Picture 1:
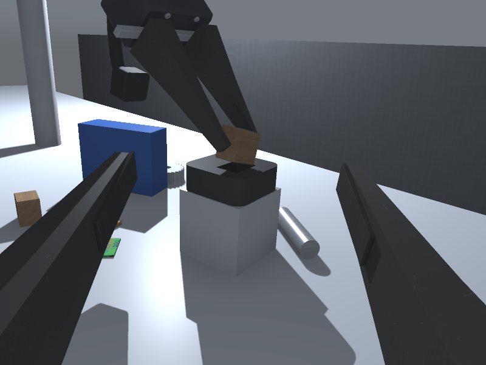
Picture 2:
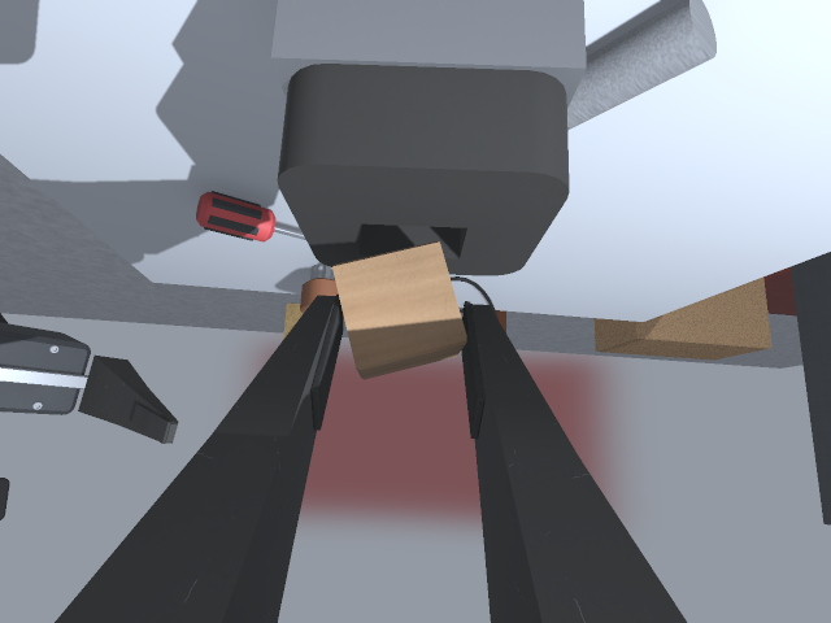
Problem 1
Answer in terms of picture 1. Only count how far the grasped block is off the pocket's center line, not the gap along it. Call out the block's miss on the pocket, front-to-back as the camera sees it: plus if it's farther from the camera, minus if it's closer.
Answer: -6.1 mm

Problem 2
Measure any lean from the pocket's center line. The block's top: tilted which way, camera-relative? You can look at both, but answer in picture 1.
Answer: Away from the camera.

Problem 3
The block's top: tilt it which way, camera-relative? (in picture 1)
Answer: Toward the camera.

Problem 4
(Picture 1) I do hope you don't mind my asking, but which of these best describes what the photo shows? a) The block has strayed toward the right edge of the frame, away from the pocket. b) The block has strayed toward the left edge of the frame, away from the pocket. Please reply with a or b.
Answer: b

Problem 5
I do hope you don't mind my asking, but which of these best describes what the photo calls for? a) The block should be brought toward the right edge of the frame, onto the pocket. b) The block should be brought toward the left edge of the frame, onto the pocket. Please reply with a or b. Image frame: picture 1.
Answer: a

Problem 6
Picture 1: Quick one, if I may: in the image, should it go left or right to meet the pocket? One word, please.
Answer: right

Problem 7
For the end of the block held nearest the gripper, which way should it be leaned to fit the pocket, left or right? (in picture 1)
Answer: left
